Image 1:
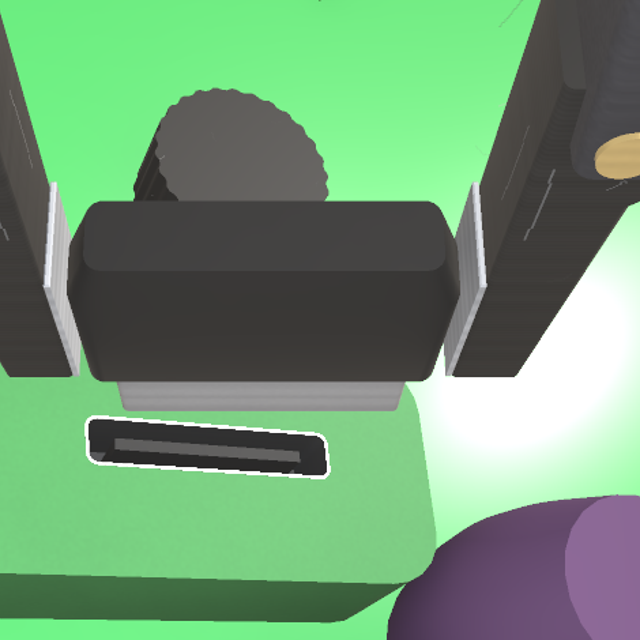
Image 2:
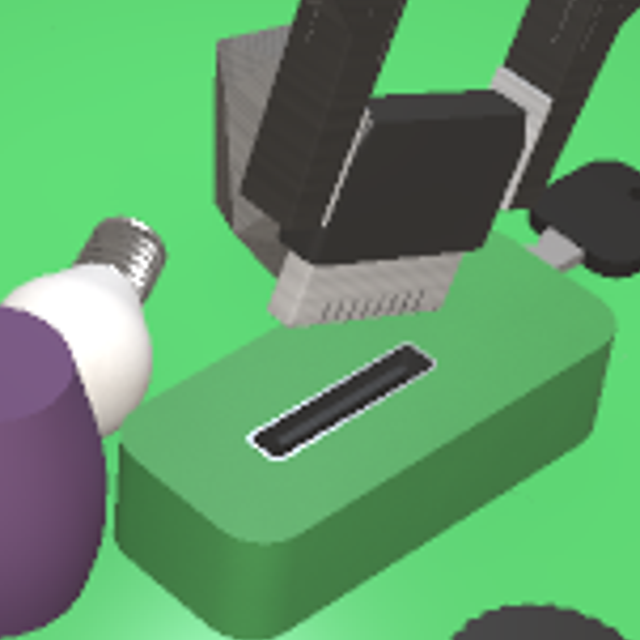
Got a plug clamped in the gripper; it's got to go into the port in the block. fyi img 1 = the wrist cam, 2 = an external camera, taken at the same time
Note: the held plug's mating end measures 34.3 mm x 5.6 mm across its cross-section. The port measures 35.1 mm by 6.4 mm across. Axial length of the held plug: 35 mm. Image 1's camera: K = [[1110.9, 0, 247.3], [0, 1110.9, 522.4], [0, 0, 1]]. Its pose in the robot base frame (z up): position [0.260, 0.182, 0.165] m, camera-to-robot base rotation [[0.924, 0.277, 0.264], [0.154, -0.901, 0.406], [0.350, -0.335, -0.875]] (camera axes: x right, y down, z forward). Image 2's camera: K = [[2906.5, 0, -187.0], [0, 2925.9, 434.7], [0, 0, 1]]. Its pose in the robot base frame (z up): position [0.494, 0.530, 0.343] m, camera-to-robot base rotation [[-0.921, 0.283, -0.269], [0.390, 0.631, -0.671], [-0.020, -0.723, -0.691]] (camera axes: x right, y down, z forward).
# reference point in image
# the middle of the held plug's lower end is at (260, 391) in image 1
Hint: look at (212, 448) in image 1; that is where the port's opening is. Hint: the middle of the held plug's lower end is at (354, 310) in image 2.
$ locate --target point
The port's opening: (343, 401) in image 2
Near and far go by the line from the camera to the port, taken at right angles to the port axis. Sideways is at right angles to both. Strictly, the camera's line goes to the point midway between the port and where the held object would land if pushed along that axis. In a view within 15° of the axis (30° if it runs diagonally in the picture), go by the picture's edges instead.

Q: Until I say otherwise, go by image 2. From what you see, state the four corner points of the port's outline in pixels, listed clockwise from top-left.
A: (247, 438), (407, 343), (436, 364), (276, 461)
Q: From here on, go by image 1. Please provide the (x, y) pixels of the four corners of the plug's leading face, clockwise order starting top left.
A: (124, 371), (396, 371), (398, 412), (122, 412)
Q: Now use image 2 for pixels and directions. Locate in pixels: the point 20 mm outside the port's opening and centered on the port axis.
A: (357, 304)
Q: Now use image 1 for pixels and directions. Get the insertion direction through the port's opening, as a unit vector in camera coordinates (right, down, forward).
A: [-0.35, 0.33, 0.87]
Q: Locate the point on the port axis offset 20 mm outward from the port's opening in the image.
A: (263, 384)
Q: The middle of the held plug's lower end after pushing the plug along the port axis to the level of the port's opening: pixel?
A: (212, 450)
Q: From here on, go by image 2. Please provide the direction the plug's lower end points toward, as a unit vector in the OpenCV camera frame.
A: [-0.25, 0.84, 0.49]
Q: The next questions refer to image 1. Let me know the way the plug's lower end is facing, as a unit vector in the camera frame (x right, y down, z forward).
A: [0.00, 0.32, 0.95]
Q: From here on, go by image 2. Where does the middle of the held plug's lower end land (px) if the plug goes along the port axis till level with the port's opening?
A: (342, 400)
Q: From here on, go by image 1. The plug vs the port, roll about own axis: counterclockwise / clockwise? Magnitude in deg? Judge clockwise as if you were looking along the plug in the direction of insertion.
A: 5° clockwise
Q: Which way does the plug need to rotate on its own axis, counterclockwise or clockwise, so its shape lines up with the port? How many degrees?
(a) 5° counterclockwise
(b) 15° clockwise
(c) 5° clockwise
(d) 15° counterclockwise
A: a
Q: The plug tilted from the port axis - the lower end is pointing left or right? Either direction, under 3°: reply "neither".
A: Right
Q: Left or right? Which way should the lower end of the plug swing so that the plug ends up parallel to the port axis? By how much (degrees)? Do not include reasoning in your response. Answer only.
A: 15° left
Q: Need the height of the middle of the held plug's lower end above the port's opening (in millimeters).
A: 18.6
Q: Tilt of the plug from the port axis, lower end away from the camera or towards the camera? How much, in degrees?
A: 14° away
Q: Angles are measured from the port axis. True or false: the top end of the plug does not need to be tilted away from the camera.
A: False
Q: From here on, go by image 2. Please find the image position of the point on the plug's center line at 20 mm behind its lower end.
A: (401, 194)
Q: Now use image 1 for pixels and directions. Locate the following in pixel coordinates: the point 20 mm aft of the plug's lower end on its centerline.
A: (262, 312)
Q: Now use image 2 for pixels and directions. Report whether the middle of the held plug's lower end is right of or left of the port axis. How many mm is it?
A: 0.2 mm left
